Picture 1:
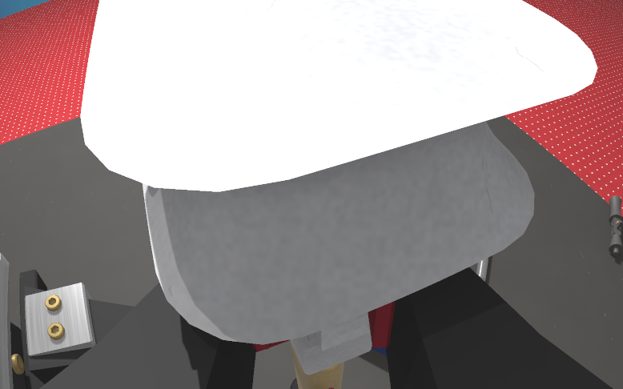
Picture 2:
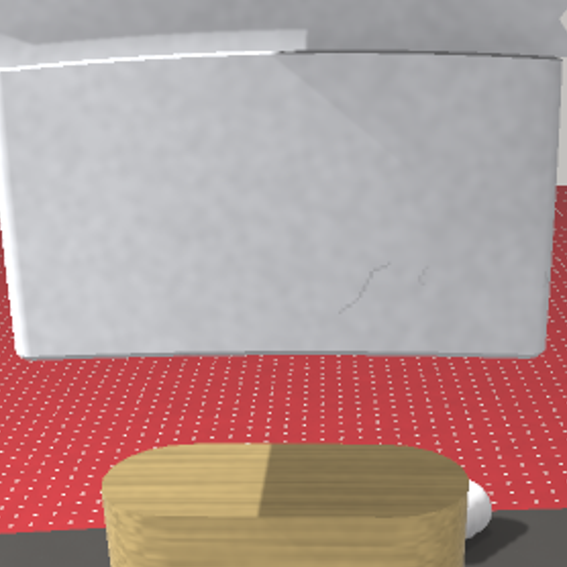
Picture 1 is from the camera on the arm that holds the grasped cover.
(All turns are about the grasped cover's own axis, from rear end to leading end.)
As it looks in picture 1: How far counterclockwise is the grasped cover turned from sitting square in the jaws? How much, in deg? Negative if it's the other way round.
22
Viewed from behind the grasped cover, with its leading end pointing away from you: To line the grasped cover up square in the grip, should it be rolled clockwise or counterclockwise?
clockwise
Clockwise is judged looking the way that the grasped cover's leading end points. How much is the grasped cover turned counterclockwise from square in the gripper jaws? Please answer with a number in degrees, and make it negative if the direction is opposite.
22
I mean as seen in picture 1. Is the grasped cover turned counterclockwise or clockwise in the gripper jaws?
counterclockwise
